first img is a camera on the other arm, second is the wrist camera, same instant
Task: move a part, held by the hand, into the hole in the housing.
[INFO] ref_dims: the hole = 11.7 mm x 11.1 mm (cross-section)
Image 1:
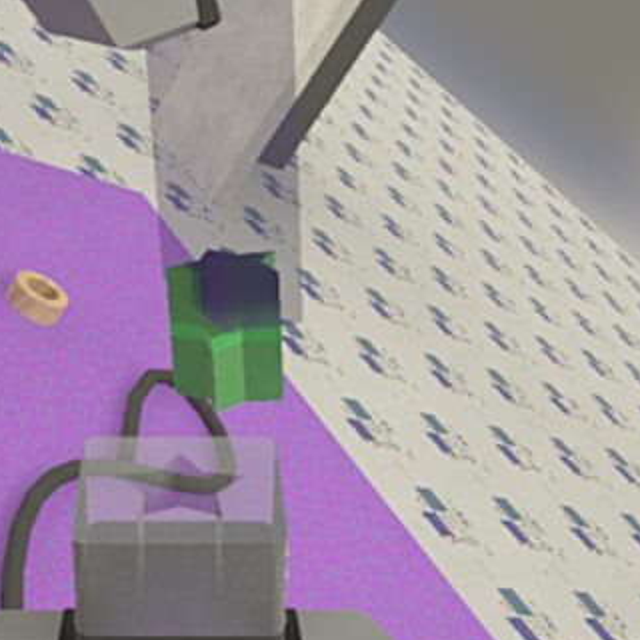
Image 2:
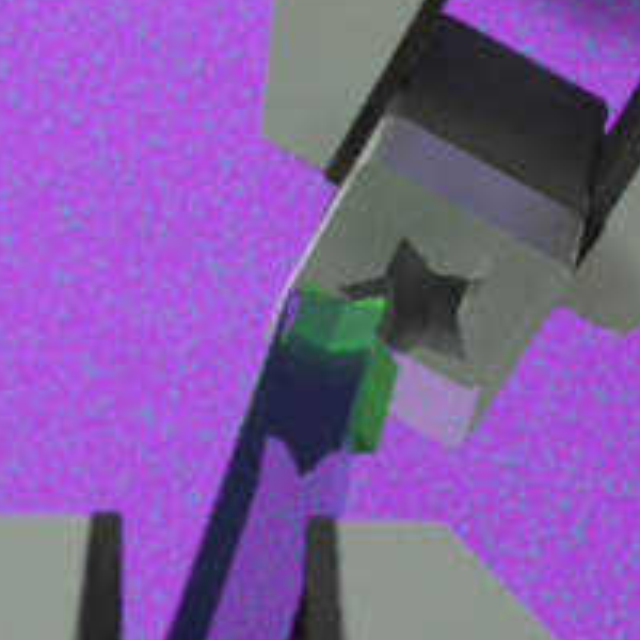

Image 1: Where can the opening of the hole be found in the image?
(180, 486)
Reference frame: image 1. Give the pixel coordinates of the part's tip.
(233, 391)
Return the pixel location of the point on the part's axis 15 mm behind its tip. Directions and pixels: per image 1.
(224, 218)
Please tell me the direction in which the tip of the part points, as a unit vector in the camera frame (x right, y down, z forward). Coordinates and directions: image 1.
[0.07, 0.92, 0.39]
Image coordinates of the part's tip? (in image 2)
(338, 332)
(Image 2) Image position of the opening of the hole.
(413, 307)
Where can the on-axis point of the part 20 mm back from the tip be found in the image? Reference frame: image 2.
(286, 499)
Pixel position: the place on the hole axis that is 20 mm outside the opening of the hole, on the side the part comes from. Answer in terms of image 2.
(366, 436)
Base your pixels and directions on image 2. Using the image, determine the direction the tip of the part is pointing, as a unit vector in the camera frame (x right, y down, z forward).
[0.23, -0.50, 0.84]
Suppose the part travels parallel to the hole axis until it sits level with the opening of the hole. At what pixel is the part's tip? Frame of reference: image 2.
(362, 276)
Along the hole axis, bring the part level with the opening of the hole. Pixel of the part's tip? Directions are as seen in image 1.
(231, 487)
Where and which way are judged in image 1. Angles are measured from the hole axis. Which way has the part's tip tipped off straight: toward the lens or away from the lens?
Toward the lens, by 4°.
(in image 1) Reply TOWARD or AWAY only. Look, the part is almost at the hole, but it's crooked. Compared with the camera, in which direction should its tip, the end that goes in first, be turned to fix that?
AWAY
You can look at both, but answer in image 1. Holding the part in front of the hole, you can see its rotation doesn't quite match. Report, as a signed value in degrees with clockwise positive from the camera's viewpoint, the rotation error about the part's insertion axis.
-18 degrees
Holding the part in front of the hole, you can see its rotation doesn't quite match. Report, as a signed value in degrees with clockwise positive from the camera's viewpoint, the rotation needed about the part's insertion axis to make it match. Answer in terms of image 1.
+18 degrees
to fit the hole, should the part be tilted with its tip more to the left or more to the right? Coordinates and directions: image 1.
left
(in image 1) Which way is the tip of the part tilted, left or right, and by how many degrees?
Right, 4 degrees
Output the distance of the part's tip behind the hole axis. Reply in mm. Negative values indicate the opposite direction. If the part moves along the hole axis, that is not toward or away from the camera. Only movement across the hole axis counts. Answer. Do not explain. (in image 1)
0.0
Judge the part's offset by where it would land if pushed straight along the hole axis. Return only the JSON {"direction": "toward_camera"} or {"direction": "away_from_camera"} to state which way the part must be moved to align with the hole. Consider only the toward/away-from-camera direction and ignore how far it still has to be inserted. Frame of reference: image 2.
{"direction": "away_from_camera"}
